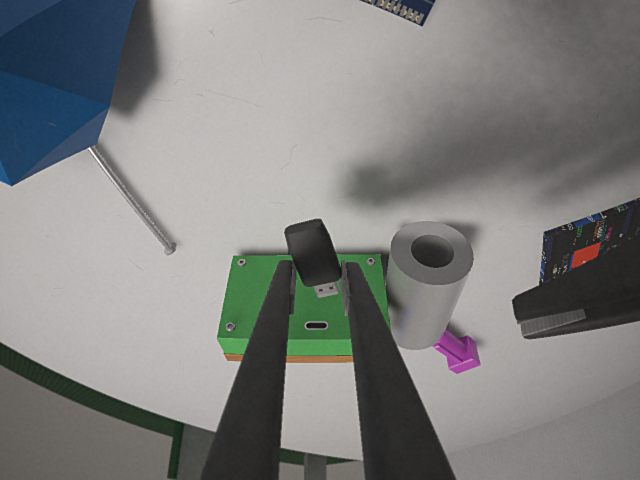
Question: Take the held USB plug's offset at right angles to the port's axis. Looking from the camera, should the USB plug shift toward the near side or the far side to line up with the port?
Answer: Far side

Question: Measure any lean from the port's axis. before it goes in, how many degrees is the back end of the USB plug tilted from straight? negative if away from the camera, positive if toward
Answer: -15°

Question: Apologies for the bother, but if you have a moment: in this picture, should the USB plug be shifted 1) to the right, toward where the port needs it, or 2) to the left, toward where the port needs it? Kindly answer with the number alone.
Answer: 2

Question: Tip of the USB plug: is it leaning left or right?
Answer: Right.

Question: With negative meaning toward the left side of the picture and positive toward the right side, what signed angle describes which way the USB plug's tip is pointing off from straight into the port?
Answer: +16°

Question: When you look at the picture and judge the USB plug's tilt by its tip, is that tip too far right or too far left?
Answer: The tip is too far right.
